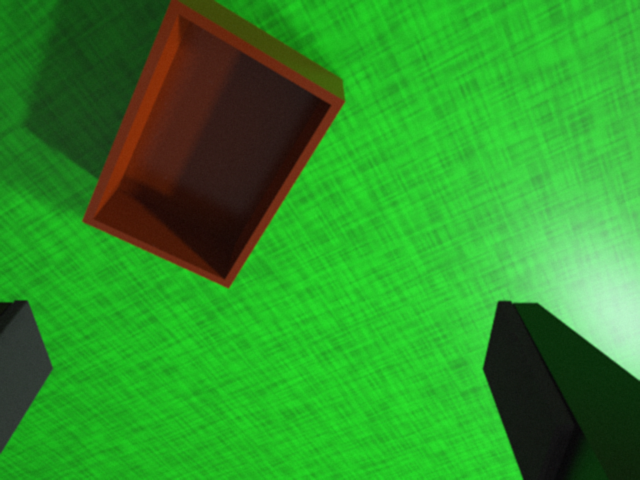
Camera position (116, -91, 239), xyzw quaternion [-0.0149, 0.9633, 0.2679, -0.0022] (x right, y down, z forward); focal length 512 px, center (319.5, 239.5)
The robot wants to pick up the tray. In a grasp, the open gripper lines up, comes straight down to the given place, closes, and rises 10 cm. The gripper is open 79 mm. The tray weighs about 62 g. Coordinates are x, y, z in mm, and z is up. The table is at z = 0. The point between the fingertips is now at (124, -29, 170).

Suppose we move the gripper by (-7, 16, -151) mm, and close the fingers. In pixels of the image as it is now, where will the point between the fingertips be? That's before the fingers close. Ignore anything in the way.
(314, 133)

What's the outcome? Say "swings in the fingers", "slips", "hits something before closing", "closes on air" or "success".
success

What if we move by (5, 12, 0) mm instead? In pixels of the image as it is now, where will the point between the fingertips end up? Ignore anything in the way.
(241, 382)

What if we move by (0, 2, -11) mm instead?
(271, 304)

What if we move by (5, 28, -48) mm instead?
(267, 296)

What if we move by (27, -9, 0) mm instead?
(99, 287)

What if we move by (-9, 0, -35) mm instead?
(317, 234)

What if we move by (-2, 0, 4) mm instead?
(274, 352)
